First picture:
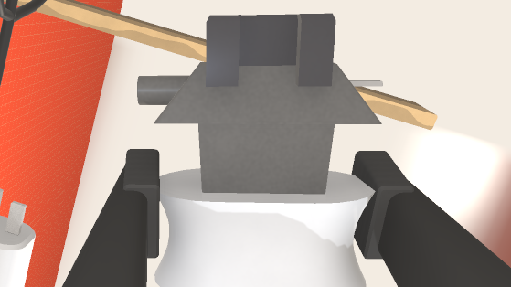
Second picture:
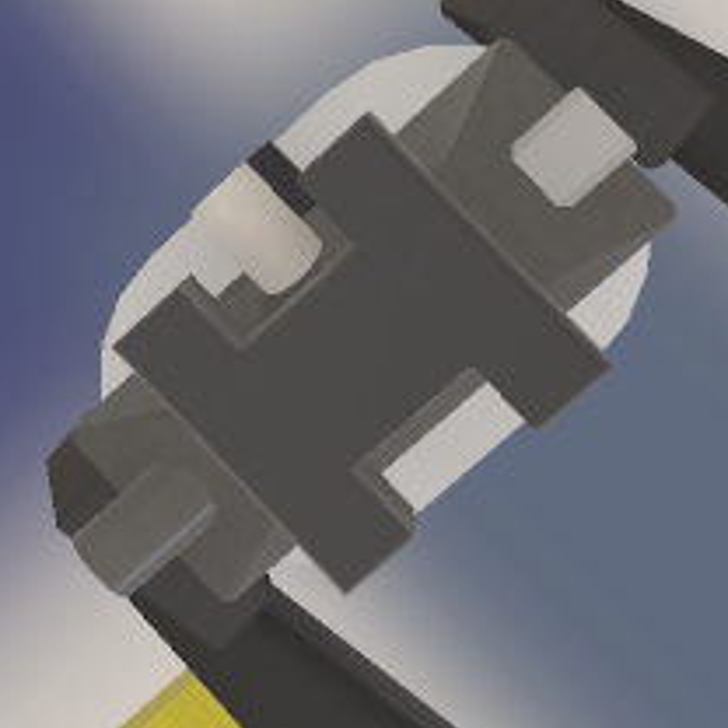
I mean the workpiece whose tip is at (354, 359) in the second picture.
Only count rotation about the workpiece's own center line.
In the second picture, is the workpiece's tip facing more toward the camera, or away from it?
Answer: Toward

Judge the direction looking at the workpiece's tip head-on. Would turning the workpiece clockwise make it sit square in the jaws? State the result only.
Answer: No

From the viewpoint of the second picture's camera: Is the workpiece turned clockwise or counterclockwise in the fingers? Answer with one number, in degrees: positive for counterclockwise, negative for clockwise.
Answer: -7
